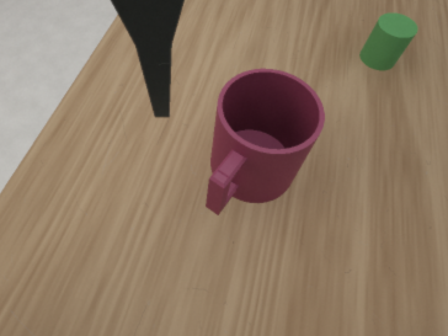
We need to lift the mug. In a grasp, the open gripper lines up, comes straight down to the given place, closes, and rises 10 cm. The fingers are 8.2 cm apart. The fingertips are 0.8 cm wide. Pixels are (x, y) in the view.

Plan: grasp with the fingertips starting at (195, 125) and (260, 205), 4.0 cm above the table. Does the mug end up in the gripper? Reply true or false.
true
